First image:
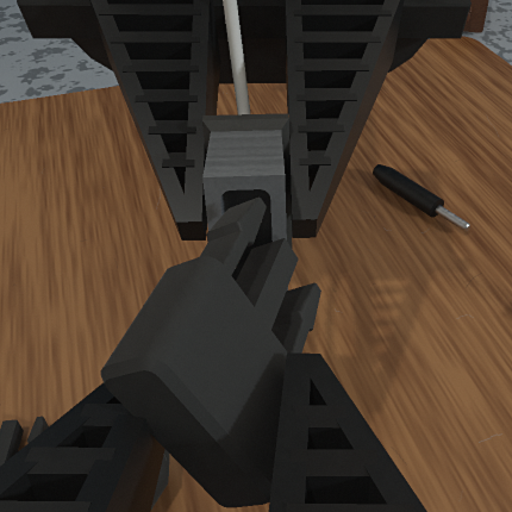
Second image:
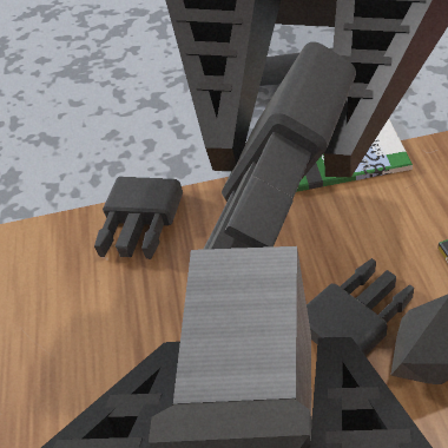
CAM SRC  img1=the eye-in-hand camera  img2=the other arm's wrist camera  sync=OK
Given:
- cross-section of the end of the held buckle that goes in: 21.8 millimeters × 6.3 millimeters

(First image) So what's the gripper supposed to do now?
Tilt the held buckle's back end 17° to the right and 5° toward the viewer, pivoting on its tip. Turn it 29° clockwise, as seen from its back end. Shift the held buckle 0.0043 m to the left and 0.0027 m away from the viewer. Then push it straight in.
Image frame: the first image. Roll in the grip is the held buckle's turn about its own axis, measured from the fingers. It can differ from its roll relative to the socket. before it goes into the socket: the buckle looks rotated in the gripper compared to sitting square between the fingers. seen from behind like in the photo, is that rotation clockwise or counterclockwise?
counterclockwise
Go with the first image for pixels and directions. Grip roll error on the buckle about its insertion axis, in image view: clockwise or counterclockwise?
counterclockwise
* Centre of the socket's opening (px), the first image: (249, 252)
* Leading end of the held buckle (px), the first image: (275, 252)
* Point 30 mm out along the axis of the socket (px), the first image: (245, 386)
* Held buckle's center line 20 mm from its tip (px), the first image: (235, 343)
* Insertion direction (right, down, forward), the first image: [-0.09, -0.53, 0.84]
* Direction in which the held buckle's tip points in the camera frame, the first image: [0.20, -0.58, 0.79]
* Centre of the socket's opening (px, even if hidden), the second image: (259, 299)
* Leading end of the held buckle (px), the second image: (226, 266)
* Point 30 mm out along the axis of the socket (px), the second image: (267, 134)
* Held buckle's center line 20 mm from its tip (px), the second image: (273, 163)
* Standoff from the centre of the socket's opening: 0.0040 m
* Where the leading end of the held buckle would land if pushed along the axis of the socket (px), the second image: (224, 292)
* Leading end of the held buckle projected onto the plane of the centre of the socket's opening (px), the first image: (275, 238)
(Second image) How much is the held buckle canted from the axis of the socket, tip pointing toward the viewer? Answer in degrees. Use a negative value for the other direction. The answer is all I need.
1
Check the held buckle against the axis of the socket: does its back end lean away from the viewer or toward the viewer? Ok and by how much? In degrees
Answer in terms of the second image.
1° away
